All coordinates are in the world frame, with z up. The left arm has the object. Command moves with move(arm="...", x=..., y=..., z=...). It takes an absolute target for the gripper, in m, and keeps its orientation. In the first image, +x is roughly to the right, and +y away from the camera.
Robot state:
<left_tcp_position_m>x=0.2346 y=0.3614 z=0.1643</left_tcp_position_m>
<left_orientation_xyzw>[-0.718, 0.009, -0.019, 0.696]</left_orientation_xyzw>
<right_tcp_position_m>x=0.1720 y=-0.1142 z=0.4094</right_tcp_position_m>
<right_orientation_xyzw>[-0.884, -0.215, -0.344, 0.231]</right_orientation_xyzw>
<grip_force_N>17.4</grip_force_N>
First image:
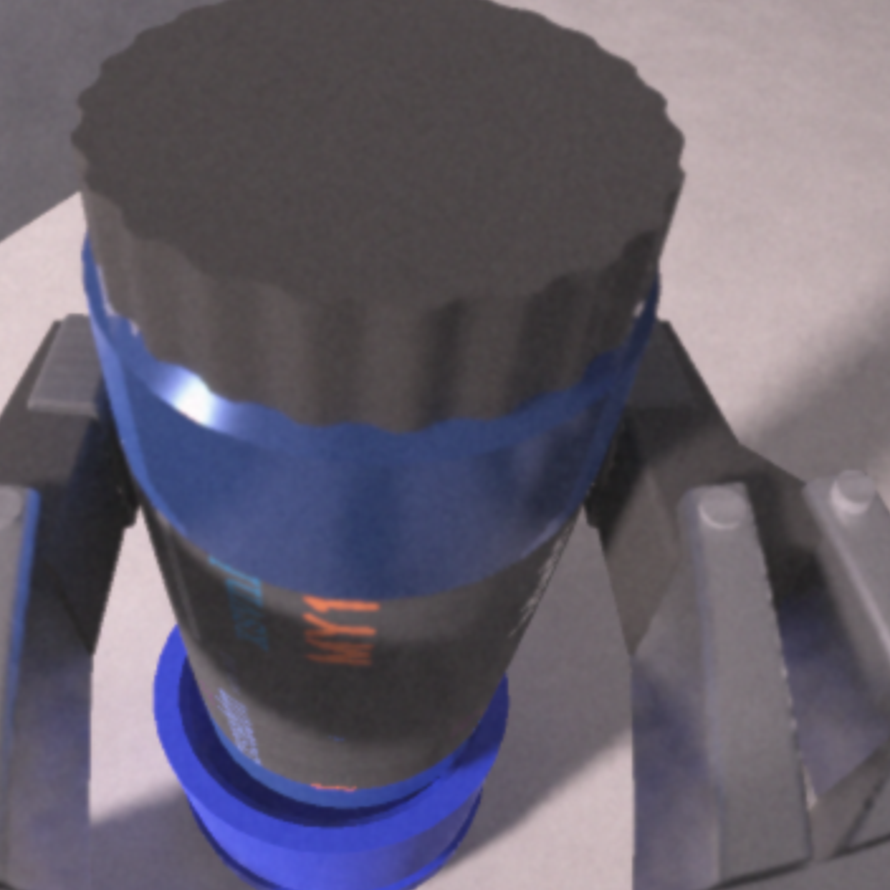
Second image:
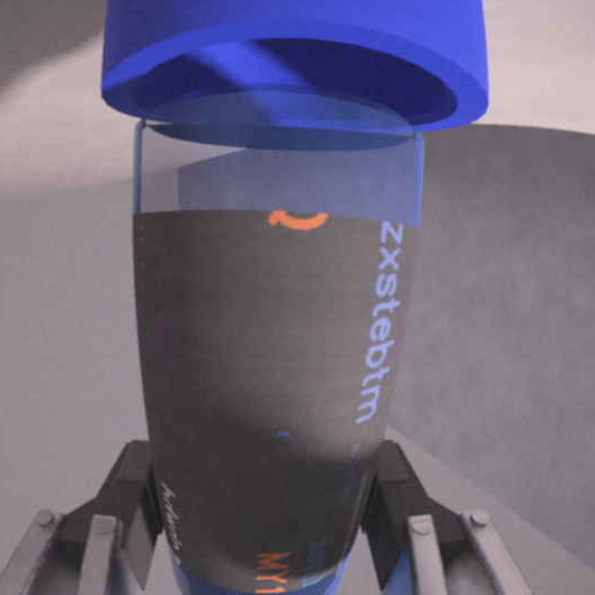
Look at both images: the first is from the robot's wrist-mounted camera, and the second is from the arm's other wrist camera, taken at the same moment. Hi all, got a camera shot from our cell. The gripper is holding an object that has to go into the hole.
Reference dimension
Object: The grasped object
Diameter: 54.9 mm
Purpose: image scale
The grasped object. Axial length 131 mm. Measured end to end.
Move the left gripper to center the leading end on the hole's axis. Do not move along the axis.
move(arm="left", x=0.2317, y=0.3629, z=0.1643)
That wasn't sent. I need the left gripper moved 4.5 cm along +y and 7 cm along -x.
move(arm="left", x=0.1646, y=0.4064, z=0.1643)
